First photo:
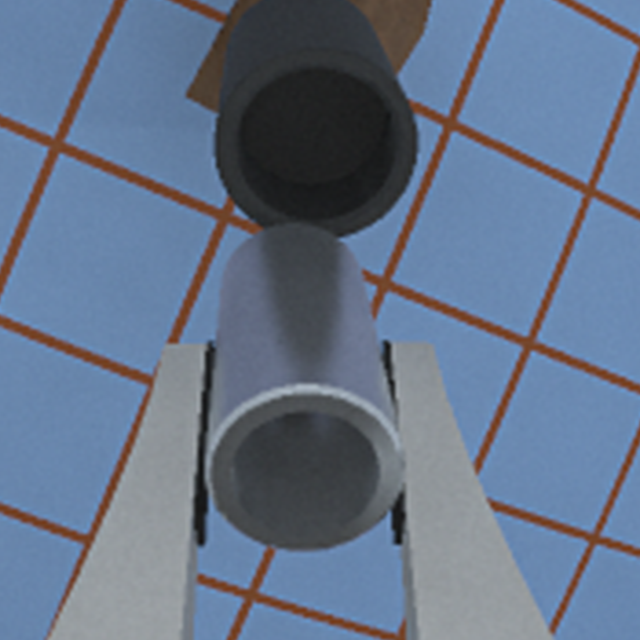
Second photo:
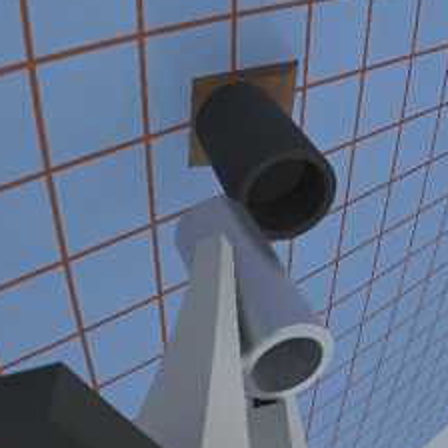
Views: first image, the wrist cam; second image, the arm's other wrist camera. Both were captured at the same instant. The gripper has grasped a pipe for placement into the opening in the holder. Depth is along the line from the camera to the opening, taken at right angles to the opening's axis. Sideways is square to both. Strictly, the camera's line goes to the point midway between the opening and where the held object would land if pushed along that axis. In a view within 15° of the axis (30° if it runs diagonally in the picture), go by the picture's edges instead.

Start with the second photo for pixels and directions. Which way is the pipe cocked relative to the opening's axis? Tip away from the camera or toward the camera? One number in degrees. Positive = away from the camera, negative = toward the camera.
0

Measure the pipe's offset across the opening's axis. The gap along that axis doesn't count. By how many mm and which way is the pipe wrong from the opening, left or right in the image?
20 mm left

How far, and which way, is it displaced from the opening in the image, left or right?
20 mm left

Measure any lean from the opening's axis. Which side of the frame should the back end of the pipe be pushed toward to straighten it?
Left

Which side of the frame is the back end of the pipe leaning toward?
Right
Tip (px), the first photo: [292, 291]
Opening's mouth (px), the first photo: [316, 148]
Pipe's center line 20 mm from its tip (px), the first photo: [297, 357]
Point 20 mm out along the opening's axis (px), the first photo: [325, 204]
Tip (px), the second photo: [213, 232]
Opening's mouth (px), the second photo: [288, 197]
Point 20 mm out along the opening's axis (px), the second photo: [319, 245]
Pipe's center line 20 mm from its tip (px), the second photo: [240, 282]
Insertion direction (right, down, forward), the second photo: [-0.29, -0.52, 0.80]
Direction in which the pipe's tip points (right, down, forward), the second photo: [-0.34, -0.49, 0.80]
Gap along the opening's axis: 1 mm
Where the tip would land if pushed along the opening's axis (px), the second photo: [212, 229]
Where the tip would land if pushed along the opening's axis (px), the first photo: [292, 287]

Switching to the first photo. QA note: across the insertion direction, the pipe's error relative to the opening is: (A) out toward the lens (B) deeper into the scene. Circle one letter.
B

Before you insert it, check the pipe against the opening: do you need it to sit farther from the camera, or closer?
Closer
